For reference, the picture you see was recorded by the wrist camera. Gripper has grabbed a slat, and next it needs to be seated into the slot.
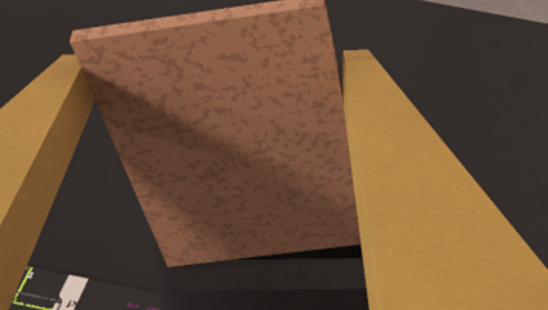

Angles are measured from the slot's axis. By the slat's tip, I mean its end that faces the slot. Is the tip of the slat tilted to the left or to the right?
The tip is tilted to the right.

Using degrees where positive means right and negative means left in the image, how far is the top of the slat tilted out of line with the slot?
-10°

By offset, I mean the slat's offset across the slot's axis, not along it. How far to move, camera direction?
3.5 mm away from the camera.

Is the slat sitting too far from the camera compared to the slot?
No

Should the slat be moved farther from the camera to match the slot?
Yes

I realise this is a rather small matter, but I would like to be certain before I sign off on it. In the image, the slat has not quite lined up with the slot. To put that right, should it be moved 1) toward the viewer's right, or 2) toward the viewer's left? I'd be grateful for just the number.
1

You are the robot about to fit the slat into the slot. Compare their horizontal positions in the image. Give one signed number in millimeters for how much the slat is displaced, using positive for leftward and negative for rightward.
+4.8 mm
